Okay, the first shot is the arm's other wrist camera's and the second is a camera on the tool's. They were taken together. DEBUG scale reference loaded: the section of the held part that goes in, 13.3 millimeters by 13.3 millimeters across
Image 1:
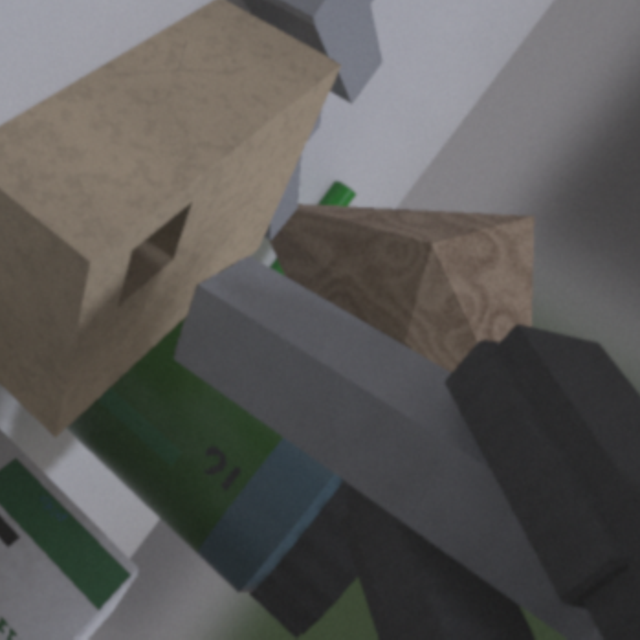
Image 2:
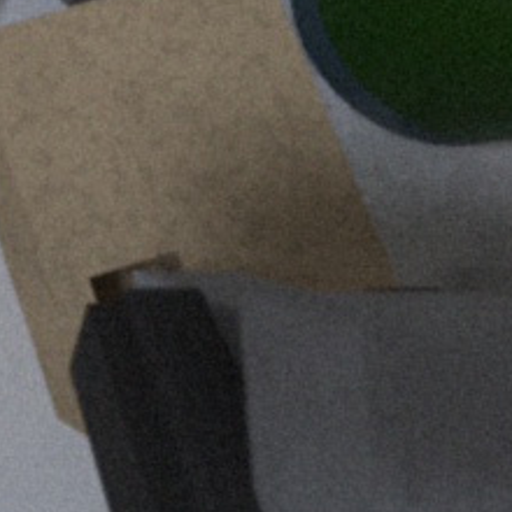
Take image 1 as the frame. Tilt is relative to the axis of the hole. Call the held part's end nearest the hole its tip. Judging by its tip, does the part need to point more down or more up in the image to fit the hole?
up
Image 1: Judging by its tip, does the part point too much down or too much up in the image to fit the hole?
down
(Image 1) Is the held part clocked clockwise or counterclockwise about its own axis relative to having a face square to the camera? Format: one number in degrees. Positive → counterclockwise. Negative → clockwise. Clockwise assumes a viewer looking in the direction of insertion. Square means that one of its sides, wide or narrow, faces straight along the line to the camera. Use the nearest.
36
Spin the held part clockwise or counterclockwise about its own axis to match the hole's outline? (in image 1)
Counterclockwise
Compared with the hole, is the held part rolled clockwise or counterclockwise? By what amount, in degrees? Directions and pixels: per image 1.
Clockwise, 16°
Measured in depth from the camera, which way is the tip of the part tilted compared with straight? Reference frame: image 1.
Away from the camera
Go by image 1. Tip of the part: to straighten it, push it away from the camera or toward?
Toward
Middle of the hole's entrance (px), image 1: (154, 255)
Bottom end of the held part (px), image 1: (208, 304)
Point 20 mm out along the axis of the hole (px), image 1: (263, 339)
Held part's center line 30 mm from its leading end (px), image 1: (406, 431)
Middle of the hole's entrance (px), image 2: (148, 311)
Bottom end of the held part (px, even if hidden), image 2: (185, 319)
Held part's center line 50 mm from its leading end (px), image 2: (344, 397)
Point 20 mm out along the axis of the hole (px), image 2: (208, 320)
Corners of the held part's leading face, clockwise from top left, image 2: (137, 274), (227, 275), (234, 365), (142, 363)
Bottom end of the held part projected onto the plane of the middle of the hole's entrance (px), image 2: (154, 314)
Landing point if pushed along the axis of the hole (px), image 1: (150, 259)
